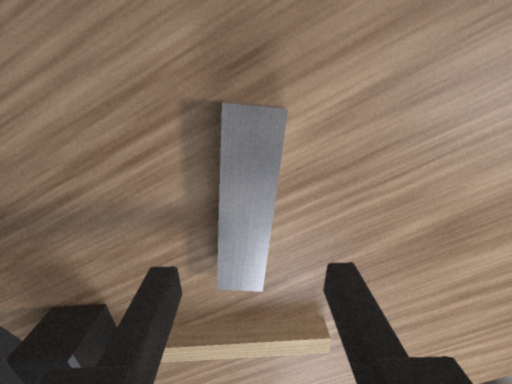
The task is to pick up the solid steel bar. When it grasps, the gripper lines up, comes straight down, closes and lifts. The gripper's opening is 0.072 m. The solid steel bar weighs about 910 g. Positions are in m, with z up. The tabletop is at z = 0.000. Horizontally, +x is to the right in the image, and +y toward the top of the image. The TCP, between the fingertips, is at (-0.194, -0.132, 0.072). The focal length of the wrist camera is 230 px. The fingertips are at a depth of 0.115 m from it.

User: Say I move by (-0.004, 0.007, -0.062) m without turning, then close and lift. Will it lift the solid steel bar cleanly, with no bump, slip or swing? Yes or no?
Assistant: Yes

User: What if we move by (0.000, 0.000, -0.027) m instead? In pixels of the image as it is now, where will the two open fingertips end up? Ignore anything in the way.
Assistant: (192, 246) and (311, 244)

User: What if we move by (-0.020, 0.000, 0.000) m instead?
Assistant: (139, 281) and (284, 277)

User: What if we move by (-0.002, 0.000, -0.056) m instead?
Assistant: (198, 220) and (298, 218)

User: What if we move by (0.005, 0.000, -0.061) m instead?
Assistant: (209, 217) and (306, 215)

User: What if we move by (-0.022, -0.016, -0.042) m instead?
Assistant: (168, 251) and (273, 248)

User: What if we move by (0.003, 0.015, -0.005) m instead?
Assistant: (184, 248) and (330, 245)

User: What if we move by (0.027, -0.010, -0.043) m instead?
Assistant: (238, 243) and (342, 240)

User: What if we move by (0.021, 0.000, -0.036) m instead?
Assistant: (228, 237) and (339, 234)
